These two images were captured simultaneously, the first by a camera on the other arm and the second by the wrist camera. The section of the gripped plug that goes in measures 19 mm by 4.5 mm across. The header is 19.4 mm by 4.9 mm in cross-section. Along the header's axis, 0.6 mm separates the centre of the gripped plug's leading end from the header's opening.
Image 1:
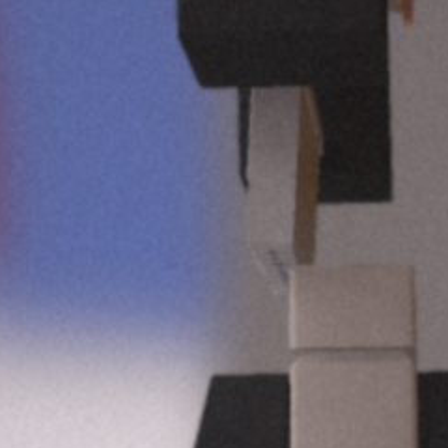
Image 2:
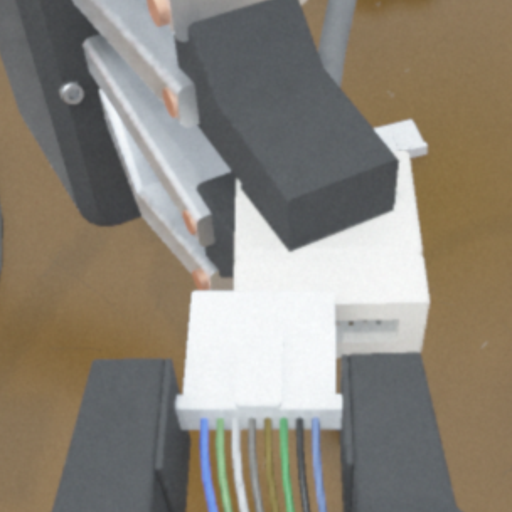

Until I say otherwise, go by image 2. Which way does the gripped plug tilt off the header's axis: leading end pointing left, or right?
Right
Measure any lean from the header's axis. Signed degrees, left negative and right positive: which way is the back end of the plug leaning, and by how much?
-2°
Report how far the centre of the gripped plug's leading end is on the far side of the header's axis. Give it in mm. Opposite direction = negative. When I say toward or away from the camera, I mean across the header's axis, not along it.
-7.7
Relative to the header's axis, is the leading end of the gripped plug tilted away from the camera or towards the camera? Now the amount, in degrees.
Towards, 4°
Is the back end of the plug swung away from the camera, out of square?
Yes
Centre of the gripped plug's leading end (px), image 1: [282, 272]
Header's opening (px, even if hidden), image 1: [360, 301]
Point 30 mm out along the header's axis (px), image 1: [356, 51]
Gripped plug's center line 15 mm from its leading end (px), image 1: [289, 133]
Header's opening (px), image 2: [331, 332]
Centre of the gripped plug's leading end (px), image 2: [264, 300]
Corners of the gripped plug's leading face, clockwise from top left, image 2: [192, 290], [334, 289], [334, 310], [197, 311]
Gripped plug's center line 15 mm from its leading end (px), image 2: [260, 392]
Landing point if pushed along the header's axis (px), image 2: [264, 297]
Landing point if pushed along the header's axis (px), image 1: [282, 277]
